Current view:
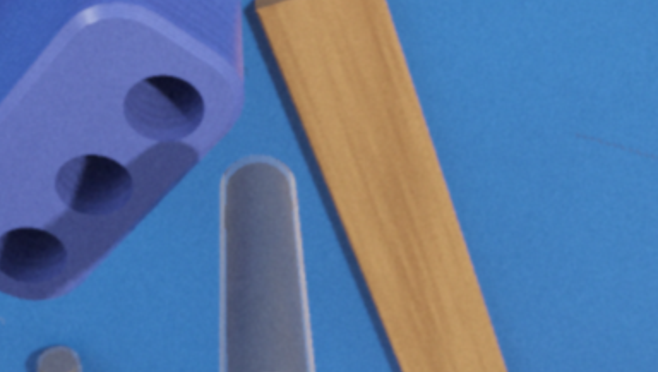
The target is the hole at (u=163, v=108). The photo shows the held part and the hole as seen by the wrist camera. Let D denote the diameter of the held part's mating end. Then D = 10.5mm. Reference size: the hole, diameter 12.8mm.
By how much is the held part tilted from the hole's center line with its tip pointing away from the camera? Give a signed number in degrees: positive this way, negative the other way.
+8

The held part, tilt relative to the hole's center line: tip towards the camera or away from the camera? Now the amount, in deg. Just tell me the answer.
8° away

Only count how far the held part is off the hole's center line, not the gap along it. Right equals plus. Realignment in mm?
-13.9 mm

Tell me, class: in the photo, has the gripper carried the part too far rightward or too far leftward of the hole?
It has carried it too far rightward.
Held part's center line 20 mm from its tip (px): [261, 265]
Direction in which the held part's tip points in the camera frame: [-0.02, -0.49, 0.87]
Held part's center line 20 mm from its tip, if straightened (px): [262, 283]
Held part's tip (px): [257, 184]

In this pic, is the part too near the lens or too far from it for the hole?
Too near

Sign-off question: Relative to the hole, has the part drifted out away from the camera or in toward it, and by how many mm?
In toward the camera, 4.2 mm
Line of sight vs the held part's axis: 30°

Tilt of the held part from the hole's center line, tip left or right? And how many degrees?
1° right
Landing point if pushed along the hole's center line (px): [252, 87]
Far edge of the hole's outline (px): [164, 141]
